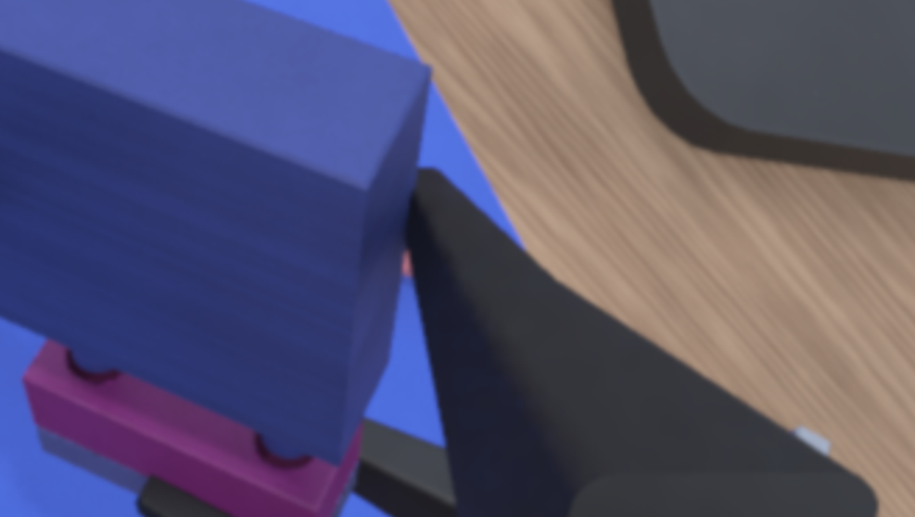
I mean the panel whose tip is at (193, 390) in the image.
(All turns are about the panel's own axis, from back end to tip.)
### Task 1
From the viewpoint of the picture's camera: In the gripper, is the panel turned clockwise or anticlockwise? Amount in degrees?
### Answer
clockwise, 26.3°
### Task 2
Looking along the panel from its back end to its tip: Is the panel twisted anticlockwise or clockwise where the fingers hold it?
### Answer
clockwise
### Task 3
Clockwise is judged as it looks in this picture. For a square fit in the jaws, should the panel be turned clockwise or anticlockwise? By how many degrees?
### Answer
anticlockwise, 26.3°
